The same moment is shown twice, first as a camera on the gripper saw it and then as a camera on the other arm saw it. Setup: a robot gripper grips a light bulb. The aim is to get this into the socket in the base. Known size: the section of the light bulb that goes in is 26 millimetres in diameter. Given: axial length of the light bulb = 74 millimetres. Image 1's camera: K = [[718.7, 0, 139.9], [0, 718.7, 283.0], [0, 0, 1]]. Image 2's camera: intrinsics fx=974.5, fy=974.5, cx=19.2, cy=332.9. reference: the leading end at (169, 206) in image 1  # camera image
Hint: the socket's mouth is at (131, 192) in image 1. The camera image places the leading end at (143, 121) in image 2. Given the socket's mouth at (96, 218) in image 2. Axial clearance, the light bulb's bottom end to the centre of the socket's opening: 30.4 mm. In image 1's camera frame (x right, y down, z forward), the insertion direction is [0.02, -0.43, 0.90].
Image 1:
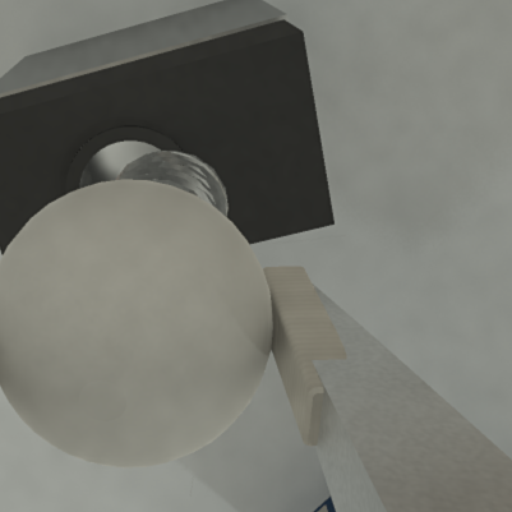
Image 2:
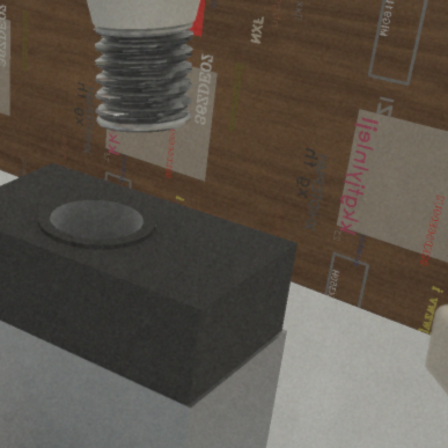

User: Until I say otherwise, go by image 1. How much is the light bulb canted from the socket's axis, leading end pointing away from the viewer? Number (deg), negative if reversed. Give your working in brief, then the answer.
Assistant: Leading end at (169, 206)
50 mm back along its center line: (133, 312)
If it were straight, that would be at (173, 316)
The difference has a component of 1.2 px toward the viewer
At about 5.78 px/mm, that's 1.2 / 5.78 = 0.2 mm
Its back end leans asin(0.2 / 50) = 0° that way
=> 0
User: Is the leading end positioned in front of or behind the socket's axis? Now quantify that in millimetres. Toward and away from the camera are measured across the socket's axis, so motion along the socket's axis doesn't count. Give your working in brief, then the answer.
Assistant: Image 1: leading end at (169, 206), socket at (131, 192)
Image 2: leading end at (143, 121), socket at (96, 218)
Let g be the gap along the axis, d the offset away from image 1's camera, and s the offset to the right in image 1
s ≈ 9.1 mm
In image 1 it looks 2.2 mm out along the axis: 0.32 g + 0.95 d - 0.07 s = 2.2
In image 2 it looks 26.4 mm out along the axis: 0.91 g - 0.25 d - 0.33 s = 26.4
Solving: g = 30.3 mm, d = -7.2 mm
=> In front, 7.2 mm
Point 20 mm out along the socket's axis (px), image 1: (128, 219)
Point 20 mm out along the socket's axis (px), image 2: (100, 152)
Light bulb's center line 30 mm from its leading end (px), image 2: (143, 4)
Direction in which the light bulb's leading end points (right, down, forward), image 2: [0.05, 0.90, 0.43]
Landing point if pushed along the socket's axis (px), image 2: (135, 225)
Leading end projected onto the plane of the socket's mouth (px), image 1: (167, 166)
